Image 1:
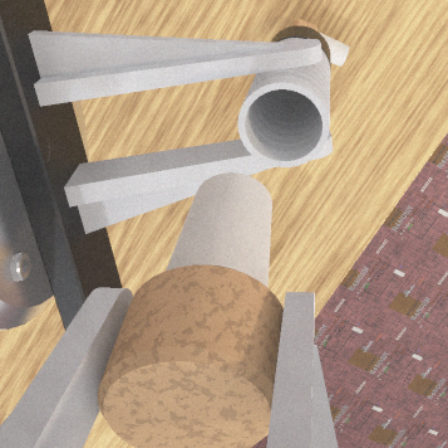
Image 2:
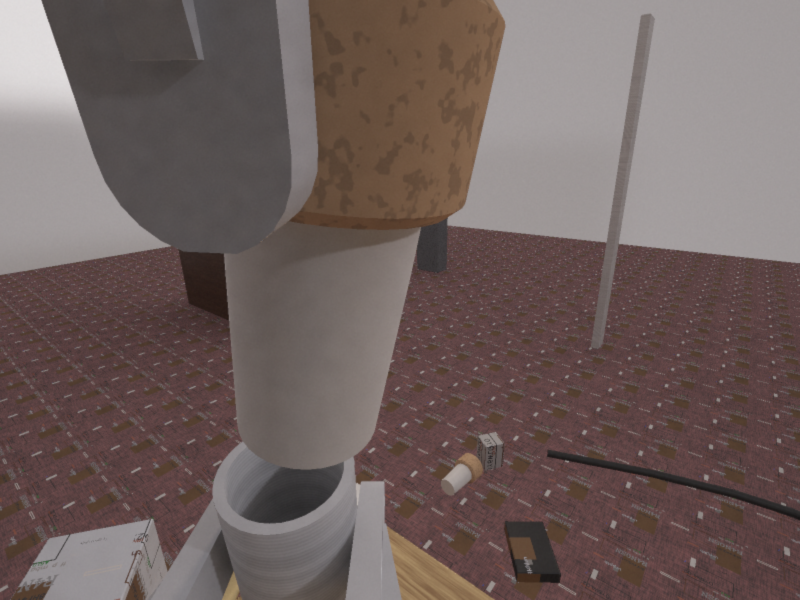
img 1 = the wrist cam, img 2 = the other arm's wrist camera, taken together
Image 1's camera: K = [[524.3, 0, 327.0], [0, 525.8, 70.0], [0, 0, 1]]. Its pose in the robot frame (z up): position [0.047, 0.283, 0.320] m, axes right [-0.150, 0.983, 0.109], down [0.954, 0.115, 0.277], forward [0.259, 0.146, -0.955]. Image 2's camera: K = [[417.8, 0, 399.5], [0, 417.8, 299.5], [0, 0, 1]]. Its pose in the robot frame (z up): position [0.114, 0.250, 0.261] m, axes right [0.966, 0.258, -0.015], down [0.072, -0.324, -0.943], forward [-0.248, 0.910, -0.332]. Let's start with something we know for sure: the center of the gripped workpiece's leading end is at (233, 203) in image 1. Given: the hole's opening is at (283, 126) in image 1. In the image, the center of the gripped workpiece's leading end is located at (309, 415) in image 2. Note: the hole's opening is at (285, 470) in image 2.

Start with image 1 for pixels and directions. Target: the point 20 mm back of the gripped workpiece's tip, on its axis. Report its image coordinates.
(213, 299)

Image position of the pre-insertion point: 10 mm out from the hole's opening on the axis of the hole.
(278, 148)

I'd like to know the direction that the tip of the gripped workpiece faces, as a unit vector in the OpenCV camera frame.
[-0.01, -0.45, 0.89]

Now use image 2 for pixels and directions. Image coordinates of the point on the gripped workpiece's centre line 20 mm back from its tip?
(325, 222)

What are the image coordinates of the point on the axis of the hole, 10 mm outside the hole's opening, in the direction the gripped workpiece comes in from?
(276, 413)

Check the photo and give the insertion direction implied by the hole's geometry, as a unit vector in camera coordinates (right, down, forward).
[0.00, 0.90, 0.44]

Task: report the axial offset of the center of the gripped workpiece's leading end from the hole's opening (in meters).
0.0170 m

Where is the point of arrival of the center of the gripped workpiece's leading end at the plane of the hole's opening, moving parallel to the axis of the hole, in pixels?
(323, 526)

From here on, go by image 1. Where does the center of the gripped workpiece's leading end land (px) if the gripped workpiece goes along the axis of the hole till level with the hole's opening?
(248, 158)

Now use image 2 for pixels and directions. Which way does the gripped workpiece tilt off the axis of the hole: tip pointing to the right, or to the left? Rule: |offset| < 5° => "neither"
Left

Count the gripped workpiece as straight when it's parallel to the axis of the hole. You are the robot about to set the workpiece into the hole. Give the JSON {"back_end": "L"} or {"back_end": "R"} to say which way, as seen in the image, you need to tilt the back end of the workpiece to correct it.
{"back_end": "L"}

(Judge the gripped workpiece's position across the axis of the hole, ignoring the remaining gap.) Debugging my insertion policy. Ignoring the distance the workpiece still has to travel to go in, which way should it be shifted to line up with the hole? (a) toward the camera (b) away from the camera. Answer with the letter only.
b

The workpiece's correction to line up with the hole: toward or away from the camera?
Away
